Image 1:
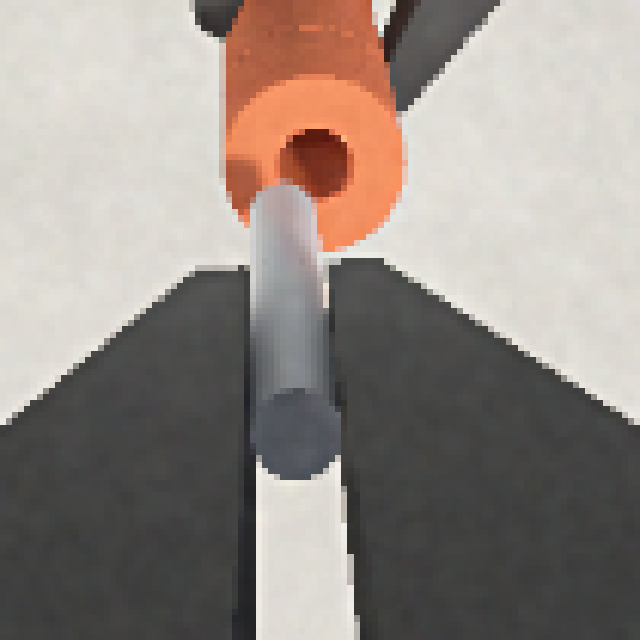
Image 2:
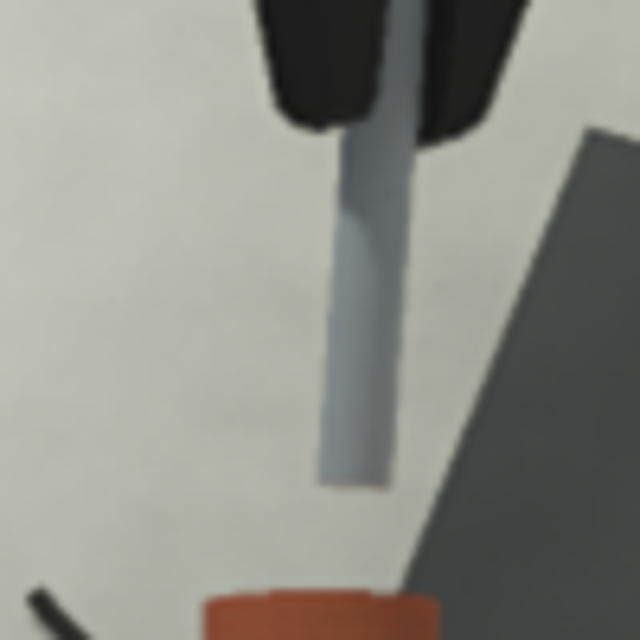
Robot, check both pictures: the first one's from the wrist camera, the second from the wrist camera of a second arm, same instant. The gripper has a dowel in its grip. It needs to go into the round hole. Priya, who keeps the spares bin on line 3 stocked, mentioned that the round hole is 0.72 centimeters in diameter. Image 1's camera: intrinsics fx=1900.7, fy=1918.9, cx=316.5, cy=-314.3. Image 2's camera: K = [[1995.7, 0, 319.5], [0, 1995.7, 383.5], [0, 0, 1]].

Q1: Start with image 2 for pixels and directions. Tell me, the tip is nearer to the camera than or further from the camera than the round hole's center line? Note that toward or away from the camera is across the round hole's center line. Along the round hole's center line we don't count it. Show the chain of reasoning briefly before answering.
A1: Image 2: tip at [354, 487], round hole at [320, 604]
Image 1: tip at [282, 215], round hole at [314, 165]
Let g be the gap along the axis, d the offset away from image 2's camera, and s the offset to the right in image 2
s ≈ 2.6 mm
In image 2 it looks 9.0 mm out along the axis: 0.99 g - 0.13 d = 9.0
In image 1 it looks 4.0 mm out along the axis: 0.39 g + 0.77 d - 0.51 s = 4.0
Solving: g = 9.4 mm, d = 2.2 mm
Answer: further
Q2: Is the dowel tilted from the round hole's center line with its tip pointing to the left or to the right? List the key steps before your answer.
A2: Tip at [354, 487]
30 mm back along its center line: [380, 110]
If it were straight, that would be at [352, 123]
The difference has a component of 27.5 px to the right
At about 12.47 px/mm, that's 27.5 / 12.47 = 2.2 mm
Its rear end leans asin(2.2 / 30) = 4° that way, so its tip points to the left
Answer: left
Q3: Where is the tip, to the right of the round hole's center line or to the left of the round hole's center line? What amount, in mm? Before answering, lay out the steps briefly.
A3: Tip at [354, 487], round hole at [320, 604]
Gap along the axis ≈ 9.4 mm
Pushed straight in, it lands at [354, 608]
Its miss has a component of 34.6 px to the right
Scale that way ≈ 13.17 px/mm
Offset = 34.6 / 13.17 = 2.6 mm
Answer: right, 2.6 mm
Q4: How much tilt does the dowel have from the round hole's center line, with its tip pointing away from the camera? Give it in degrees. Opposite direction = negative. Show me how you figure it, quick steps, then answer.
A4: Tip at [354, 487]
30 mm back along its center line: [380, 110]
If it were straight, that would be at [352, 123]
The difference has a component of 16.5 px nearer to the camera
At about 4.56 px/mm, that's 16.5 / 4.56 = 3.6 mm
Its rear end leans asin(3.6 / 30) = 7° that way, so its tip points further from the camera
Answer: 7
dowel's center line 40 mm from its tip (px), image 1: [293, 378]
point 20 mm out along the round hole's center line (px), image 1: [325, 258]
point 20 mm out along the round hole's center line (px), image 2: [320, 348]
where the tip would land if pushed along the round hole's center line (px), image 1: [279, 174]
